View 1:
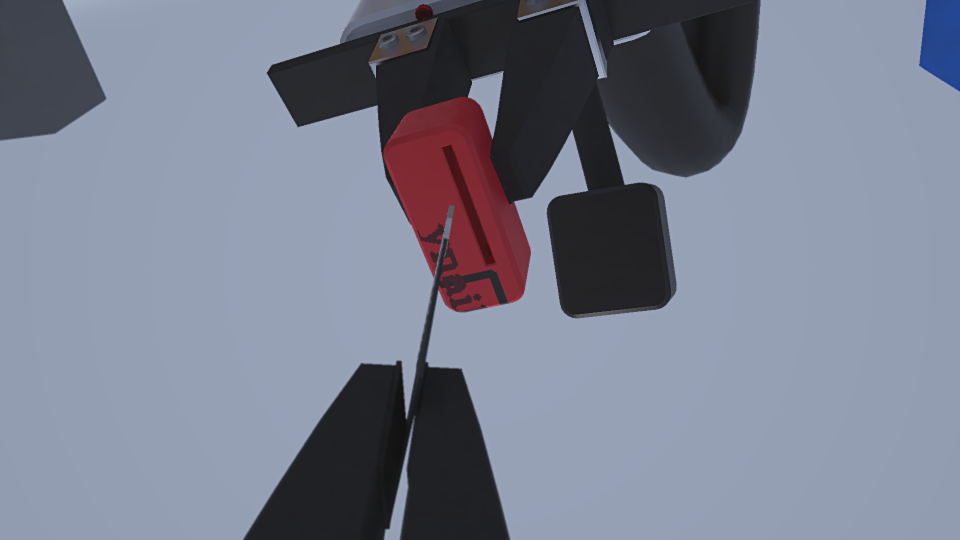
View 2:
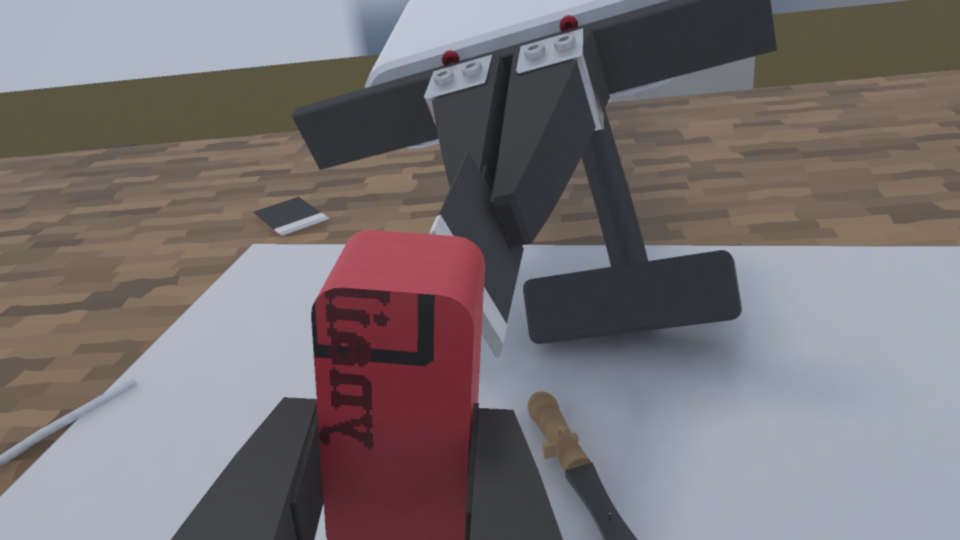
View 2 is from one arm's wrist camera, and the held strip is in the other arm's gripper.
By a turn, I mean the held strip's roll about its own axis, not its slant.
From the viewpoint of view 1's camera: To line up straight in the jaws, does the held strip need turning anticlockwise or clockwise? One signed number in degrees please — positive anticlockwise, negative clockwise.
11
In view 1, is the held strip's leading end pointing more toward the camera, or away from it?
away
